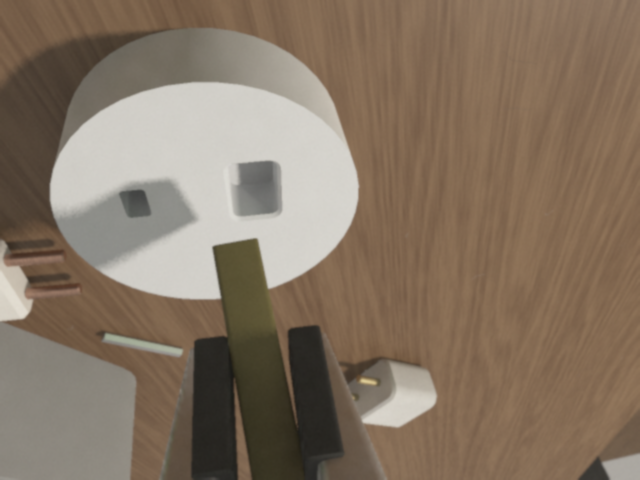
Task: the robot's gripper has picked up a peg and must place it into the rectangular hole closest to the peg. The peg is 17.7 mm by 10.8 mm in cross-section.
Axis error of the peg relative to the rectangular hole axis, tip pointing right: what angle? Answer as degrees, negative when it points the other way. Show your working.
Tip at [236, 255]
50 mm back along its center line: [277, 471]
If it were straight, that would be at [255, 464]
The difference has a component of 20.0 px right
At about 5.14 px/mm, that's 20.0 / 5.14 = 3.9 mm
Its tail end leans asin(3.9 / 50) = 4° that way, so its tip points left
=> -4
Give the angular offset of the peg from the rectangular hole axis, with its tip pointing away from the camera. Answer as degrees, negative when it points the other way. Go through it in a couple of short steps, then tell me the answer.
If it were straight, the peg would be seen about 50° from end-on
It's seen about 69° from end-on
Its tail end leans 69 - 50 = 19° farther from the camera, so its tip points closer to the camera
=> -19
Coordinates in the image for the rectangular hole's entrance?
[254, 192]
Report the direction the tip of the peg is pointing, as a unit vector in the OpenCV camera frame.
[-0.23, -0.91, 0.35]
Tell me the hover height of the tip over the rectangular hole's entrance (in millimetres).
22.1 mm
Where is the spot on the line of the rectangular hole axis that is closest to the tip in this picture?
[262, 253]
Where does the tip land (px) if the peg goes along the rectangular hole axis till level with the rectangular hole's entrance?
[231, 193]
